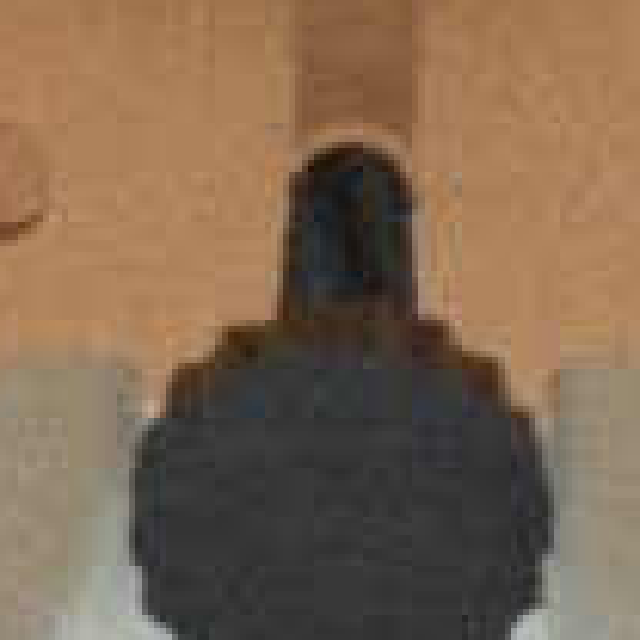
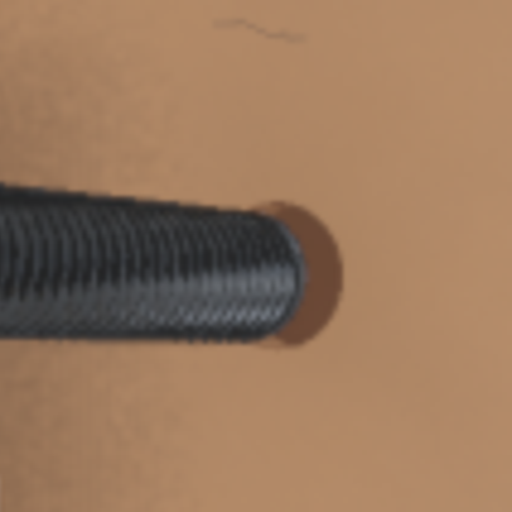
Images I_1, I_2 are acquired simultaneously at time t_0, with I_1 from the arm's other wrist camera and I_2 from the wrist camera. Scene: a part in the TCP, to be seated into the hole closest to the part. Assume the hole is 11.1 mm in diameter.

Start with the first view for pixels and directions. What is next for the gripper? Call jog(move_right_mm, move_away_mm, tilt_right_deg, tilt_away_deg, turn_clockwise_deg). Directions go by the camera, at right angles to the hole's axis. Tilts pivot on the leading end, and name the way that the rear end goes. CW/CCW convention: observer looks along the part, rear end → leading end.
jog(0.0, 0.2, -2, 0, 0)

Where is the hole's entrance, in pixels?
(353,187)

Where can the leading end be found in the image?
(350,198)

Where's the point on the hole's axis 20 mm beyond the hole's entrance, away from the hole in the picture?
(339,273)

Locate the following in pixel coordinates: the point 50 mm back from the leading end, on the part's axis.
(341,470)

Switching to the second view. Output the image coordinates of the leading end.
(249,277)

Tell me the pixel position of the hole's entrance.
(275,276)

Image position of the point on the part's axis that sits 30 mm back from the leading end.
(28,263)

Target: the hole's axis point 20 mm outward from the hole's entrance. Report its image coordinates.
(139,279)

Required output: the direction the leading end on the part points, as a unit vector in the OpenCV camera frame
[0.50, 0.00, 0.87]

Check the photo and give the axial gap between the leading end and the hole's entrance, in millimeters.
3.7 mm

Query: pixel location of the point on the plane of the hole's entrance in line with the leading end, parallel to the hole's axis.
(273,276)

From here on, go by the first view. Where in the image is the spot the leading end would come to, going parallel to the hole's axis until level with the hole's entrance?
(353,184)
